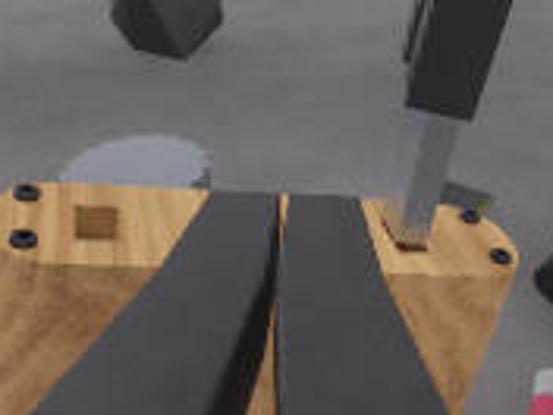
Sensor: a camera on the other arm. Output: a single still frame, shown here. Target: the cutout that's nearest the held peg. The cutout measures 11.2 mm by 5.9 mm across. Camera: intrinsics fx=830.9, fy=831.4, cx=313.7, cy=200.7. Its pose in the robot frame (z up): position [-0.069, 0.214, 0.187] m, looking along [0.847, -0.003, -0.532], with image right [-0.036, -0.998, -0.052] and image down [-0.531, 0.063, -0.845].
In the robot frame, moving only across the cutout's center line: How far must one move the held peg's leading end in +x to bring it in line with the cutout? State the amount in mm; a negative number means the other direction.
-1
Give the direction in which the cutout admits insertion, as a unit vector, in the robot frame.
[-0.06, 0.26, -0.96]
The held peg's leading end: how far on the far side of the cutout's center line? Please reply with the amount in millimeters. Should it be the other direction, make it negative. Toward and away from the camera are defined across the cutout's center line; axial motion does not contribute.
1
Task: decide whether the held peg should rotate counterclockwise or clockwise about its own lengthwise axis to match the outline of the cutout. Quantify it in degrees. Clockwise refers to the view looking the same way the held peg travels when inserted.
counterclockwise, 6°
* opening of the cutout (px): x=404, y=236
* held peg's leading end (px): x=402, y=228
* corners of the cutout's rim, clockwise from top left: x=379, y=218, x=408, y=220, x=430, y=253, x=399, y=252
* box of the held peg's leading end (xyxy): [380, 212, 426, 244]
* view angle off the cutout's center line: 62°
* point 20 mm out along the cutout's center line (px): x=434, y=136
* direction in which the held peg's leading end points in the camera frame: [-0.19, 0.89, 0.42]
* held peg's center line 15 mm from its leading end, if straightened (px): x=424, y=154
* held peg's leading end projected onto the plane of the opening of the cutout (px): x=401, y=231
